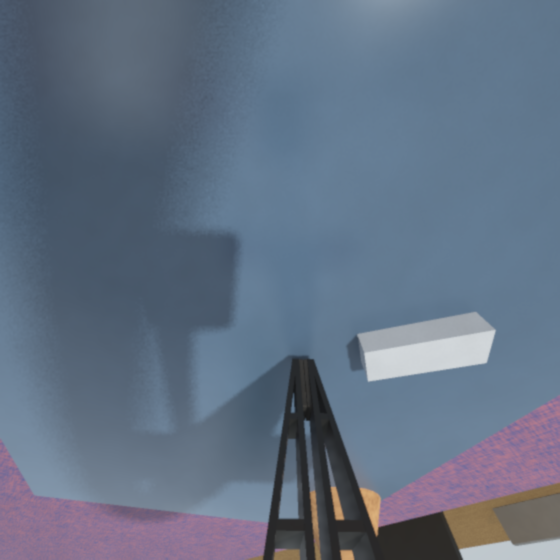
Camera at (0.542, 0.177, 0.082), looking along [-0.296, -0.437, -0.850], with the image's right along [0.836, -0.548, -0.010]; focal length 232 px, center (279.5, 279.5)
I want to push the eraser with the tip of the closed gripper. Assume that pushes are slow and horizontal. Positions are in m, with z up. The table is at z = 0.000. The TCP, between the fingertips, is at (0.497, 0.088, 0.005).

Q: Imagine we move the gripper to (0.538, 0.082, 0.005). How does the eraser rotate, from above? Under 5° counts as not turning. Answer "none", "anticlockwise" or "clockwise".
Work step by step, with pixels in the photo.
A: The push goes from (302, 366) to (386, 342).
In the photo, it goes mostly right.
The center of mass is at (419, 348).
The push's line passes above the center of mass.
Pushing right, above the center of mass, turns it clockwise.
Answer: clockwise
